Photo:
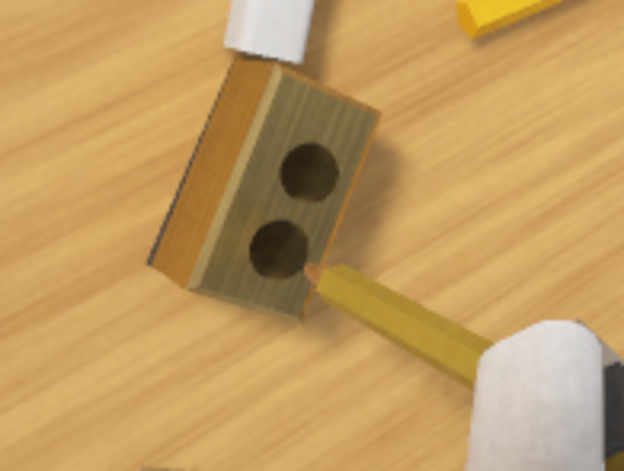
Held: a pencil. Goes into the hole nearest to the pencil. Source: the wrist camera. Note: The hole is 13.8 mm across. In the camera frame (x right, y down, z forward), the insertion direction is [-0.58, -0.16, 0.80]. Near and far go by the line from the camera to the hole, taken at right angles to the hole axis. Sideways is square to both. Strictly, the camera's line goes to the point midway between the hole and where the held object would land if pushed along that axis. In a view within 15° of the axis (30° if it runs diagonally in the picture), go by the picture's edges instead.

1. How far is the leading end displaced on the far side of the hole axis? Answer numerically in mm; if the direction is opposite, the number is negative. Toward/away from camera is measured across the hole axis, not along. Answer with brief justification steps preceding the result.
Leading end at [300, 264], hole at [279, 250]
Gap along the axis ≈ 3.7 mm
Pushed straight in, it lands at [294, 261]
Its miss has a component of 18.3 px to the far side
Scale that way ≈ 4.2 px/mm
Offset = 18.3 / 4.2 = 4.4 mm
Answer: 4.4

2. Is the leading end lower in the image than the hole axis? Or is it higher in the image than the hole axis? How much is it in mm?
0.9 mm lower

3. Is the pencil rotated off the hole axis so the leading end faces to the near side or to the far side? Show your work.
Leading end at [300, 264]
50 mm back along its center line: [419, 331]
If it were straight, that would be at [403, 315]
The difference has a component of 21.9 px to the far side
At about 4.65 px/mm, that's 21.9 / 4.65 = 4.7 mm
Its back end leans asin(4.7 / 50) = 5° that way, so its leading end points to the near side
Answer: Near side

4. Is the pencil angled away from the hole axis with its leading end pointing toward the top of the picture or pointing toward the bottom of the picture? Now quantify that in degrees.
2° up
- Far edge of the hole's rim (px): [305, 262]
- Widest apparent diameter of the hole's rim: 63 px
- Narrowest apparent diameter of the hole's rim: 58 px
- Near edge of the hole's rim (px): [253, 237]
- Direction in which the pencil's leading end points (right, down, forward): [-0.63, -0.22, 0.75]
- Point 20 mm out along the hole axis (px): [314, 266]
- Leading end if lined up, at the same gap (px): [285, 253]
